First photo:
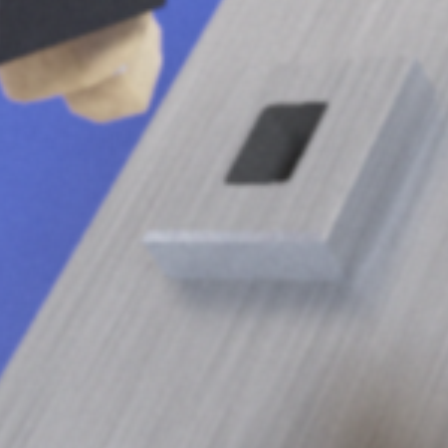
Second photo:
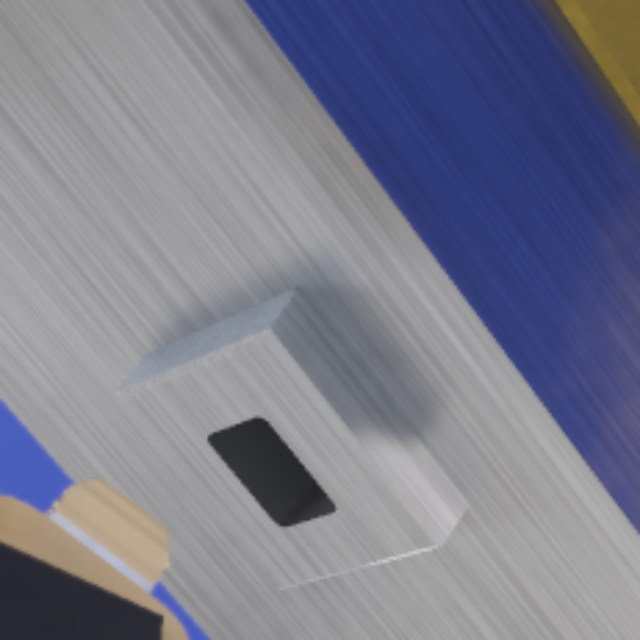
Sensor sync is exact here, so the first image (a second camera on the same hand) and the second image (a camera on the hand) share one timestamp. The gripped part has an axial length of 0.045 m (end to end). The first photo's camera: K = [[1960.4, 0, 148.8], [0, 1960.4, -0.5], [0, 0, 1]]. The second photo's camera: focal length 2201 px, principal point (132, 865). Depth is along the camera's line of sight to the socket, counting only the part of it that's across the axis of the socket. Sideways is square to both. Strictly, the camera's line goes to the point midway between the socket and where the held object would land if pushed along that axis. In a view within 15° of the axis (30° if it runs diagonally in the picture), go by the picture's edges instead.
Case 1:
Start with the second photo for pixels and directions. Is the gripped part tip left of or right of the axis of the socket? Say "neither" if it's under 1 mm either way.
left
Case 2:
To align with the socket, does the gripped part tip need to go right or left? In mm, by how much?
right, 4.6 mm
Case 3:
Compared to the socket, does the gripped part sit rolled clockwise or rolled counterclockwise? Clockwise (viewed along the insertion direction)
counterclockwise
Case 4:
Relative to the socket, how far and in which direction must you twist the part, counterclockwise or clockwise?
Twist it 17° clockwise.
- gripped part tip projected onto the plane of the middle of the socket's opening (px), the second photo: (223, 380)
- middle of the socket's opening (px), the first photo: (276, 142)
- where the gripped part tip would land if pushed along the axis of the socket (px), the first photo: (212, 217)
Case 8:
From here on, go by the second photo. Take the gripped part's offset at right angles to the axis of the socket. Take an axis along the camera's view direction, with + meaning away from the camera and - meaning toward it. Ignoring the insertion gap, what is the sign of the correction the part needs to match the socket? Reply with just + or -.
+
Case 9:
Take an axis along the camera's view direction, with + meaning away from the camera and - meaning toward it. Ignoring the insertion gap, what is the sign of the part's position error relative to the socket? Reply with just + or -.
-
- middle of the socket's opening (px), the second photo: (271, 473)
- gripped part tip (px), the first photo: (129, 92)
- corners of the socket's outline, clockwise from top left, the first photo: (264, 104), (331, 100), (288, 184), (220, 185)
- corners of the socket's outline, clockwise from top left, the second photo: (203, 436), (262, 414), (340, 510), (280, 529)
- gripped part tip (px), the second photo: (122, 515)
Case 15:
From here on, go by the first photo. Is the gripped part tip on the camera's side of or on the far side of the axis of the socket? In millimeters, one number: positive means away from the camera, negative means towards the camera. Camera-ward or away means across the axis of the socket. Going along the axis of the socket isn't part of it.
-2.7
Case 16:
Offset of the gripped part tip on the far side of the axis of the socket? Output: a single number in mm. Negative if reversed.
-2.7
